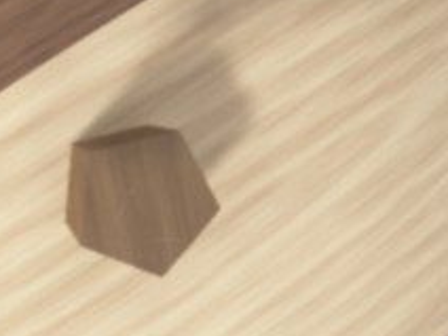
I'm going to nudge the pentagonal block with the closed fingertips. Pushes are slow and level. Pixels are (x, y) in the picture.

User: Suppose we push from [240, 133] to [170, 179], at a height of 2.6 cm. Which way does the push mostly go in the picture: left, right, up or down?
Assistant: left

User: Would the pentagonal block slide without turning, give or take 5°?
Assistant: Yes
